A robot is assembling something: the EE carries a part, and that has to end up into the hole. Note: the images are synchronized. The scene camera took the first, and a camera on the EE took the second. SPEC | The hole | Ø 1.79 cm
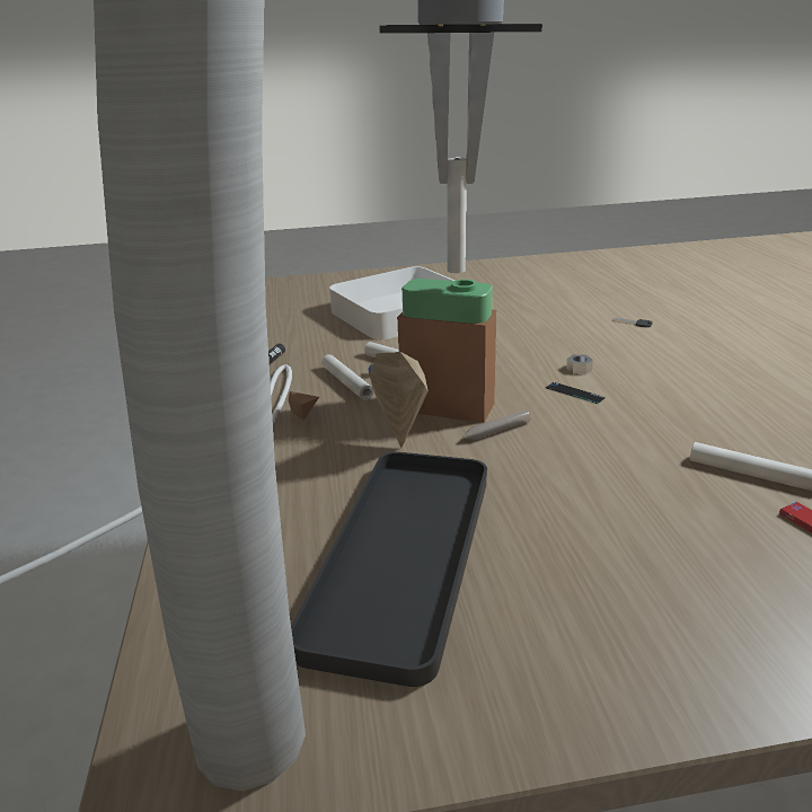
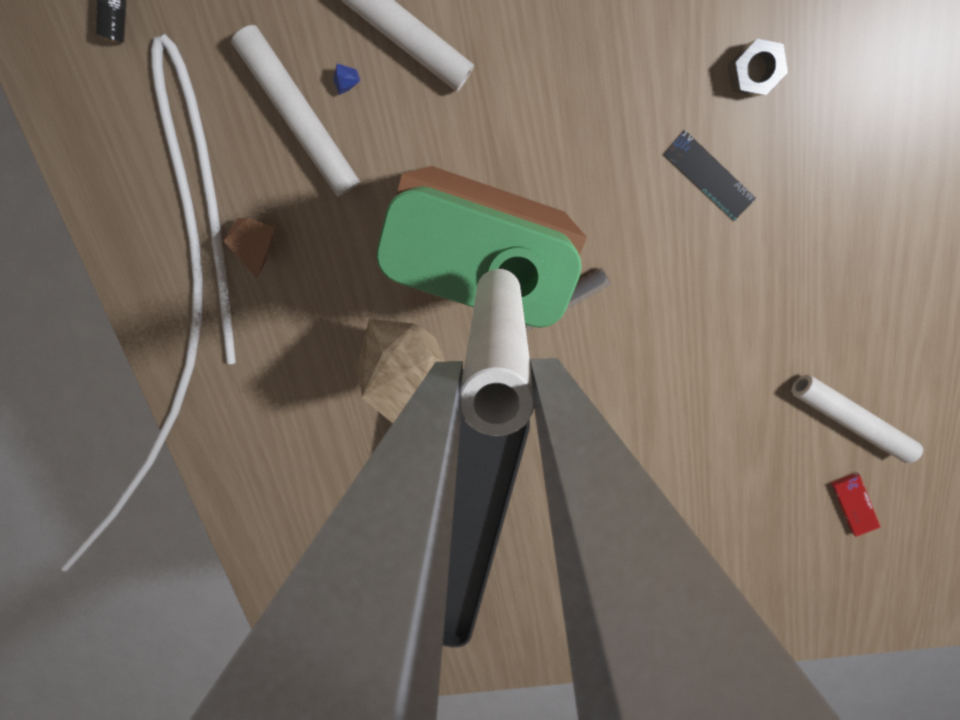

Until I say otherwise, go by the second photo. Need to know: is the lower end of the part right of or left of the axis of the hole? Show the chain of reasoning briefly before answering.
Tip at [498, 290], hole at [517, 277]
Gap along the axis ≈ 13.5 mm
Pushed straight in, it lands at [498, 282]
Its miss has a component of 18.2 px left
Scale that way ≈ 2.36 px/mm
Offset = 18.2 / 2.36 = 7.7 mm
Answer: Left
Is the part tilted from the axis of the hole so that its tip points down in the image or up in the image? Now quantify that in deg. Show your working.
Tip at [498, 290]
50 mm back along its center line: [497, 330]
If it were straight, that would be at [496, 329]
The difference has a component of 1.1 px down in the image
At about 3.0 px/mm, that's 1.1 / 3.0 = 0.4 mm
Its tail end leans asin(0.4 / 50) = 0° that way
Answer: 0°
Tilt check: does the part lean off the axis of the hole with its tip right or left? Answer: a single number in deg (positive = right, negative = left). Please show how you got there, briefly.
Tip at [498, 290]
50 mm back along its center line: [497, 330]
If it were straight, that would be at [496, 329]
The difference has a component of 1.7 px right
At about 3.15 px/mm, that's 1.7 / 3.15 = 0.5 mm
Its tail end leans asin(0.5 / 50) = 1° that way, so its tip points left
Answer: -1
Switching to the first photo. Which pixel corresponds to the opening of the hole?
[464, 283]
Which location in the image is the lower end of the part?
[456, 270]
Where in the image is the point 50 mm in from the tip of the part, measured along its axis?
[456, 217]
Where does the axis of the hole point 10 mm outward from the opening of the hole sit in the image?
[464, 273]
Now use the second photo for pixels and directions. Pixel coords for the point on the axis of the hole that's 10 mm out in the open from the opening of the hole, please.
[517, 283]
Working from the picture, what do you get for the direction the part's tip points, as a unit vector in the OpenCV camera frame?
[0.04, -0.37, 0.93]
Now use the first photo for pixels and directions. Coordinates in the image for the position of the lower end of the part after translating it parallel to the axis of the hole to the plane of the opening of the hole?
[456, 284]
